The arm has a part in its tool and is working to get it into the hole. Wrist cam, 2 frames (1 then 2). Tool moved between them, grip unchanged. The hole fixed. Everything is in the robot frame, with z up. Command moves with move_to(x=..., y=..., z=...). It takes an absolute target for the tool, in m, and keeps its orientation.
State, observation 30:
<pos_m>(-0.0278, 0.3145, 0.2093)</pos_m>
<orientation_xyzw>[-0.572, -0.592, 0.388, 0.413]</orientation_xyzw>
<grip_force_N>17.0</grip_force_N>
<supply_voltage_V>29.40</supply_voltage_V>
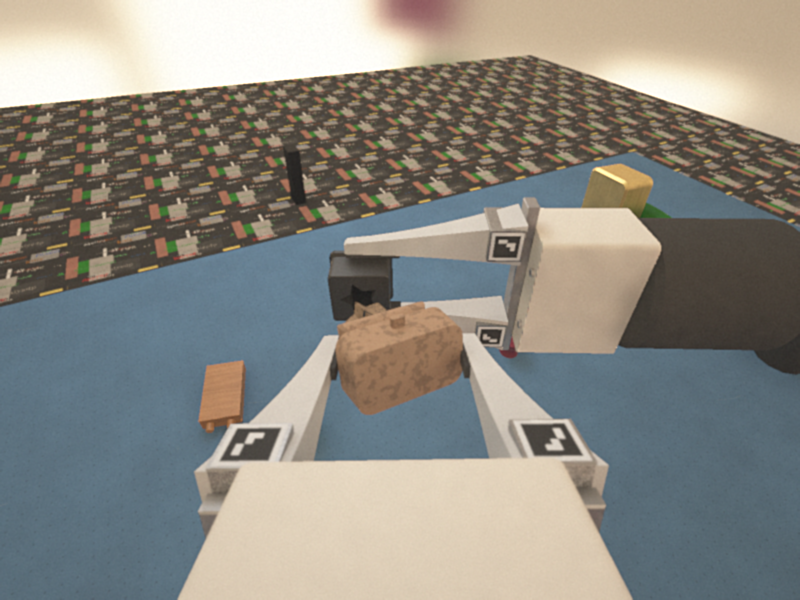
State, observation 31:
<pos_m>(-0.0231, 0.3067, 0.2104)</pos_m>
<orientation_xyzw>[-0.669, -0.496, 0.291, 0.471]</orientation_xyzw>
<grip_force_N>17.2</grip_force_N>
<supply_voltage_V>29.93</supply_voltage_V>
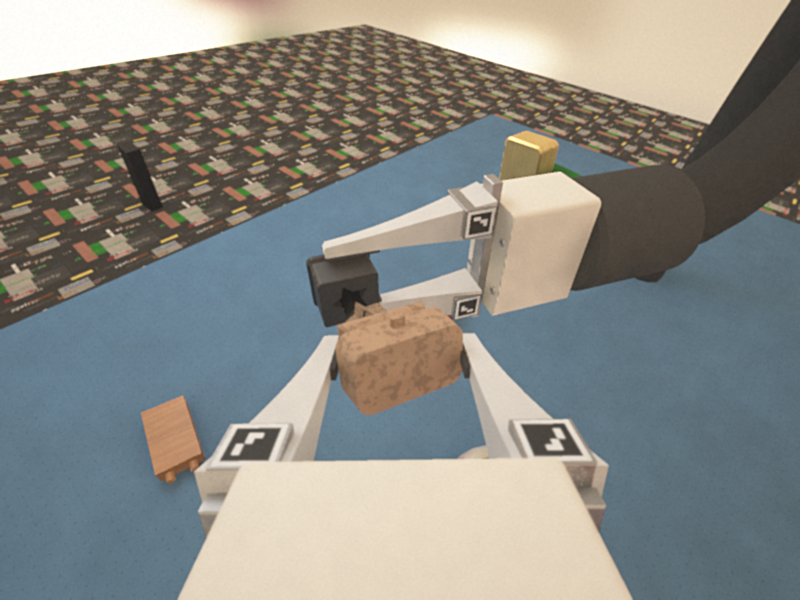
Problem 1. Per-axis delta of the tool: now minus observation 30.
(0.0047, -0.0078, 0.0011)

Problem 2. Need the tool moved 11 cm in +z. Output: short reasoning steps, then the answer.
Now at (-0.0231, 0.3067, 0.2104)
Move by (0.0000, 0.0000, 0.1100)
x: -0.0231 + 0.0000 = -0.0231
y: 0.3067 + 0.0000 = 0.3067
z: 0.2104 + 0.1100 = 0.3204
=> move_to(x=-0.0231, y=0.3067, z=0.3204)
